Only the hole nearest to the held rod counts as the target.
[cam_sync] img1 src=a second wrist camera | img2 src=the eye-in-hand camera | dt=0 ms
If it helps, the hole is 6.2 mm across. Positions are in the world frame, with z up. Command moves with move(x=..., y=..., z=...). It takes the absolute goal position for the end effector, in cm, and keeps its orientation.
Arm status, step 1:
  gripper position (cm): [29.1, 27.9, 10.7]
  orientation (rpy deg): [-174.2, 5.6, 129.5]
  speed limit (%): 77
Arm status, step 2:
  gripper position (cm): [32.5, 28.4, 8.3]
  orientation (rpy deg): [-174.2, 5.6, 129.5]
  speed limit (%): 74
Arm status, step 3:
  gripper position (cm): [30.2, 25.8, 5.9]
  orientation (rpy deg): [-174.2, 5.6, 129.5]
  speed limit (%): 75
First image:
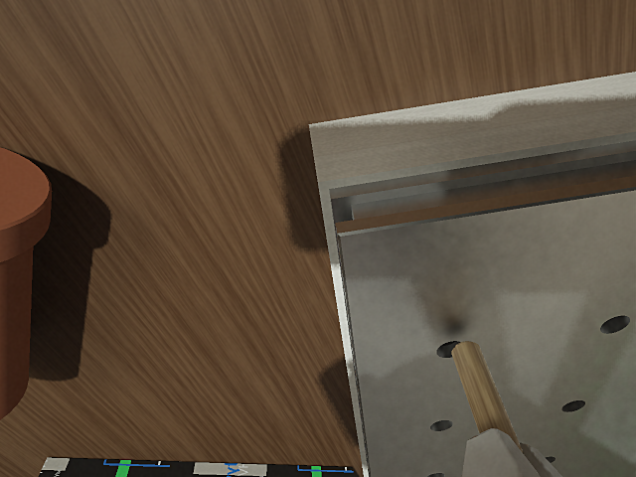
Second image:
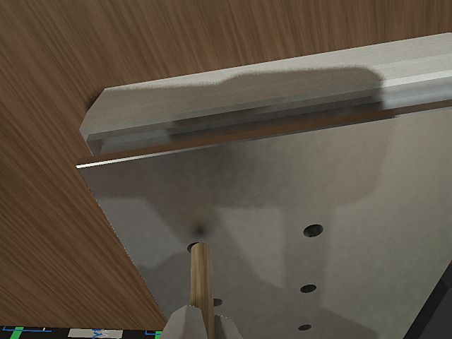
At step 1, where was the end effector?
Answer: [29.1, 27.9, 10.7]
